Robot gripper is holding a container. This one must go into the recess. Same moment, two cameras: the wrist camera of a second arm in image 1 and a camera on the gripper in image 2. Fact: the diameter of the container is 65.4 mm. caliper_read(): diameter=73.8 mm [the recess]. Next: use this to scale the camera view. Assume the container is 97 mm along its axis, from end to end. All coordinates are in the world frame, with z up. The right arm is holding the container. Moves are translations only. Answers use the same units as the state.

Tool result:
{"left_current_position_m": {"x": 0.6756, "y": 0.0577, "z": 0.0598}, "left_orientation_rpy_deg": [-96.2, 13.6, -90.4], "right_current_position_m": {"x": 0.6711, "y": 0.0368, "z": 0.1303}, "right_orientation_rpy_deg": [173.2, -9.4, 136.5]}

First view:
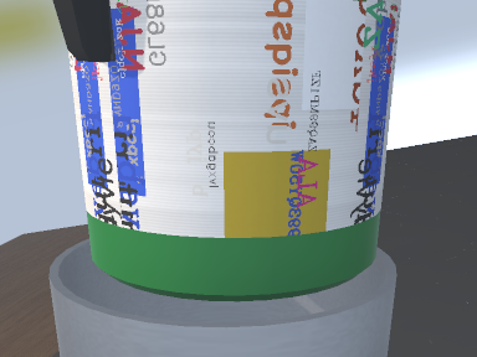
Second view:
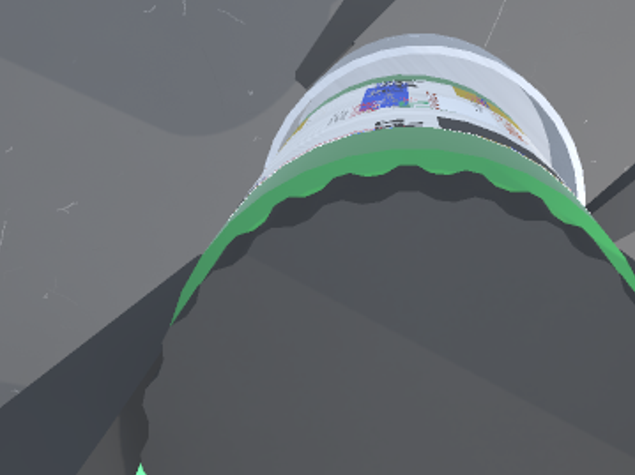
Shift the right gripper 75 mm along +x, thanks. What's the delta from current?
{"x": 0.0750, "y": 0.0000, "z": 0.0000}
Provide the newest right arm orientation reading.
[173.2, -9.4, 136.5]
